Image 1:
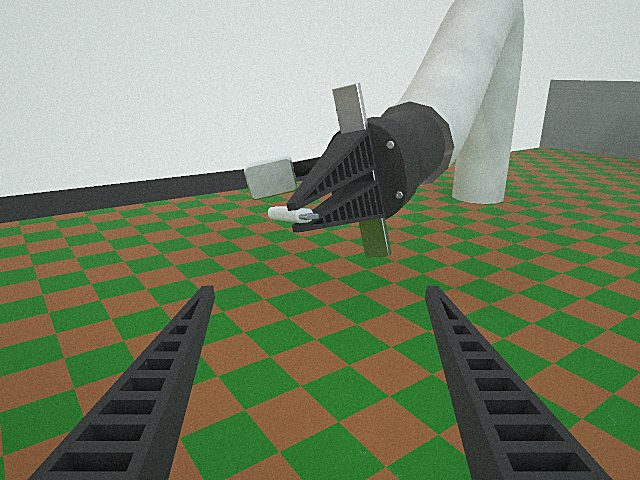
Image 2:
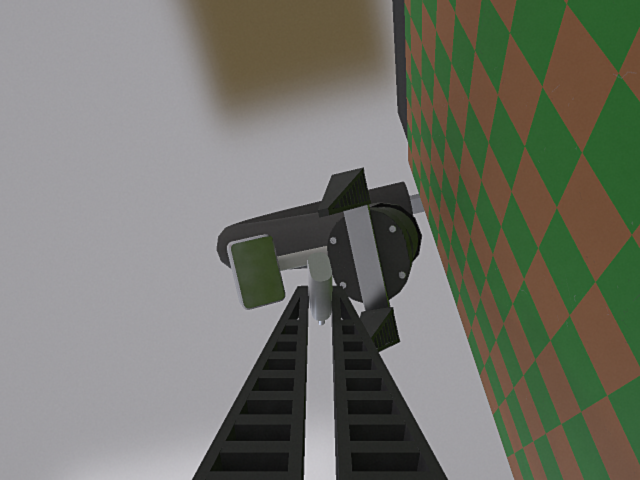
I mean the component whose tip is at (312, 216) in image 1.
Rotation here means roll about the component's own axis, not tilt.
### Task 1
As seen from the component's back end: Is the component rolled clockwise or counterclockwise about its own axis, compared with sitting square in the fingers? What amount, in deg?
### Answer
11.0° counterclockwise

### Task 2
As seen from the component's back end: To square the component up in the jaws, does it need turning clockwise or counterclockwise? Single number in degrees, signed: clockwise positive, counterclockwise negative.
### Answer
11.0

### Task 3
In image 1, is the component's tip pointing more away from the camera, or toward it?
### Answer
Toward
